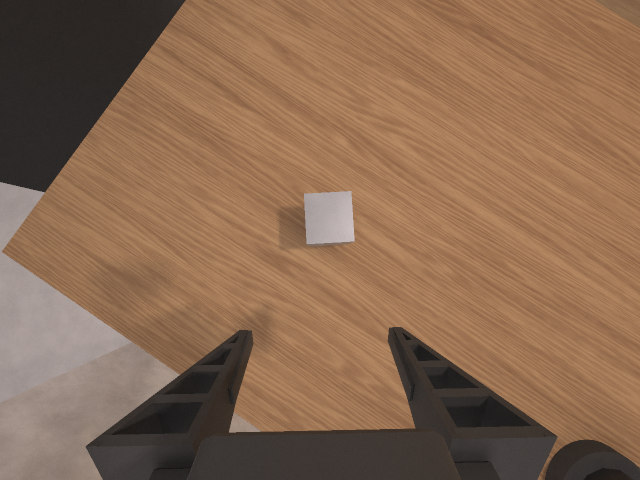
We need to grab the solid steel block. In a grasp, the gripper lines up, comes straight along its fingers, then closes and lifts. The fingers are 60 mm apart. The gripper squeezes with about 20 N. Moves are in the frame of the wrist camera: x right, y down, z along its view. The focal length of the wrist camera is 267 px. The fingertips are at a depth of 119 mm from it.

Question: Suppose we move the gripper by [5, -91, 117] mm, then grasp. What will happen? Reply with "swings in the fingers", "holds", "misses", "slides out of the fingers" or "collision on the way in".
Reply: slides out of the fingers

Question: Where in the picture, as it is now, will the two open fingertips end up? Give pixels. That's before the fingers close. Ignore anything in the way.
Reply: [291, 184] and [359, 183]

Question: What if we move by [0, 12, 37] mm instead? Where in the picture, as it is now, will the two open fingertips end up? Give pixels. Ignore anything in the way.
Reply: [268, 334] and [371, 332]

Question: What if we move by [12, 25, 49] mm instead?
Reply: [291, 348] and [386, 346]

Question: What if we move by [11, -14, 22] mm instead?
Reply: [284, 293] and [398, 291]

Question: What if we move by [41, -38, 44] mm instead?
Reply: [338, 247] and [436, 245]
